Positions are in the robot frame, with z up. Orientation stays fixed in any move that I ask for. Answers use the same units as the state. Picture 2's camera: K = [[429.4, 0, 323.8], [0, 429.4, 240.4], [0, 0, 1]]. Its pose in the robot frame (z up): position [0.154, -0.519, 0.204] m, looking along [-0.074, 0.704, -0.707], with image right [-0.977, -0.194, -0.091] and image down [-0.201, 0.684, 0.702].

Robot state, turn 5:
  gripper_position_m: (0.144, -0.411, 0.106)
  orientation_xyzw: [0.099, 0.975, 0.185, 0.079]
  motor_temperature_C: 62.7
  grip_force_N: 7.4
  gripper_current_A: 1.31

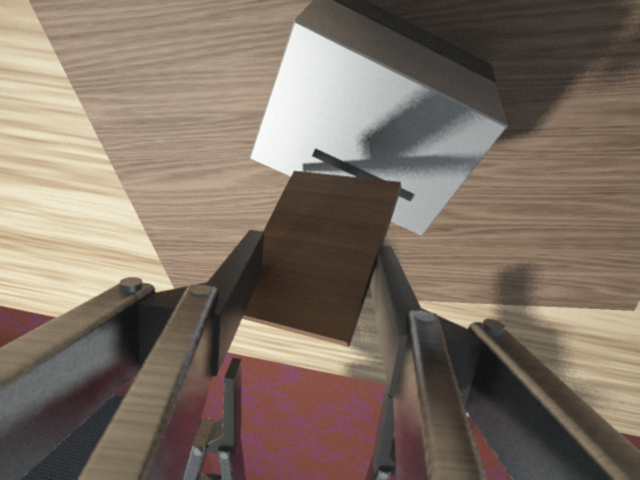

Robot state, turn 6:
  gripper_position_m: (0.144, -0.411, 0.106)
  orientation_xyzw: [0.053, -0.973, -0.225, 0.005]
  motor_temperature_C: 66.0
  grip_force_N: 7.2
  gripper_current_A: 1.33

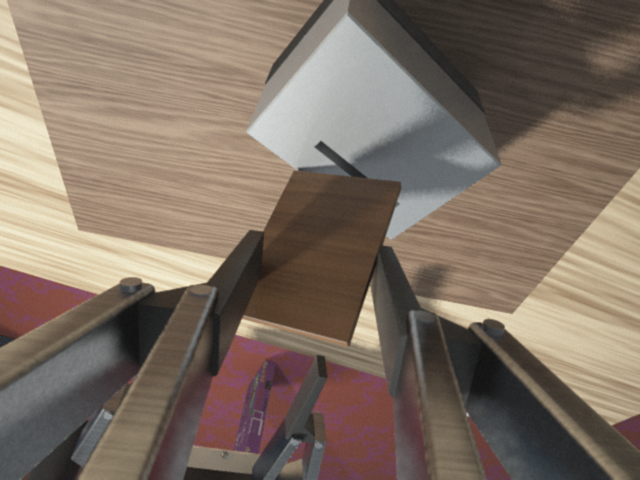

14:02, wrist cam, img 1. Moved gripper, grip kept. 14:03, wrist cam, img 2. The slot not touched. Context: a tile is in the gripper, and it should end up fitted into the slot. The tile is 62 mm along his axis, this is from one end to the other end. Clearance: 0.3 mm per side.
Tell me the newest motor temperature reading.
66.0 C
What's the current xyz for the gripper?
(0.144, -0.411, 0.106)
